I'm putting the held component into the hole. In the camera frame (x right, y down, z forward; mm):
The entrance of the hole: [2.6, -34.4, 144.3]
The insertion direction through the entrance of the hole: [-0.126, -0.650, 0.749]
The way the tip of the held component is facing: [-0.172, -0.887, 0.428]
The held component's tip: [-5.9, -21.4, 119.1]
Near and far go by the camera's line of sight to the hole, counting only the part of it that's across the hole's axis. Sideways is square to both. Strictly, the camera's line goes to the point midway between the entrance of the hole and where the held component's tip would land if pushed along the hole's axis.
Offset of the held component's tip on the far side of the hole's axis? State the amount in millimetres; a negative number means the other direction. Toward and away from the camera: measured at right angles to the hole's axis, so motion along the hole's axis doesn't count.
-9.0

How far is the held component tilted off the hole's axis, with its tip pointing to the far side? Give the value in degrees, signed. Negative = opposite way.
-23.1

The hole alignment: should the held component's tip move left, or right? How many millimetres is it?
10.4 mm right
